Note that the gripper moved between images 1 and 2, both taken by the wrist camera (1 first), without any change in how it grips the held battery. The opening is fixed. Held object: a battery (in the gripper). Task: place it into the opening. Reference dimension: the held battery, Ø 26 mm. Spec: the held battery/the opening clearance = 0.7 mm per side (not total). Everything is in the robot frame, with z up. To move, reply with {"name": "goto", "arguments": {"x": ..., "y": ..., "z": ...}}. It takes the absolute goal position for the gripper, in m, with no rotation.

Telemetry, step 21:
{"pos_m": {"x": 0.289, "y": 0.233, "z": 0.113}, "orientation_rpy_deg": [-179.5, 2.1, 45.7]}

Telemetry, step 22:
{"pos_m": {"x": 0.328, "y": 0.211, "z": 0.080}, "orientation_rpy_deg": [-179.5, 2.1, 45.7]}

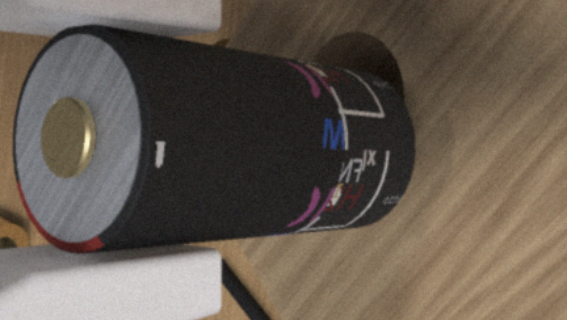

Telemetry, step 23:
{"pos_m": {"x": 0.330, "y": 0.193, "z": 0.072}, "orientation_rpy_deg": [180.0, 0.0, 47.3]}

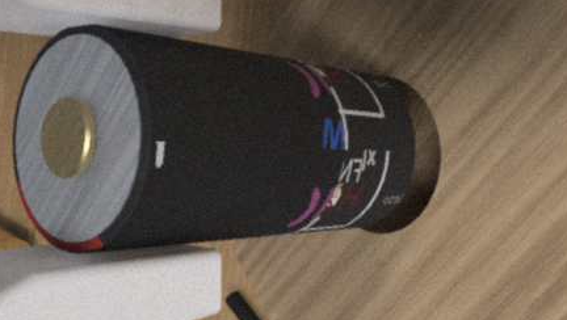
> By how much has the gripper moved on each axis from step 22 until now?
{"x": 0.002, "y": -0.018, "z": -0.008}

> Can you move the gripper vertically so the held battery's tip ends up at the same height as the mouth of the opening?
{"name": "goto", "arguments": {"x": 0.330, "y": 0.193, "z": 0.065}}
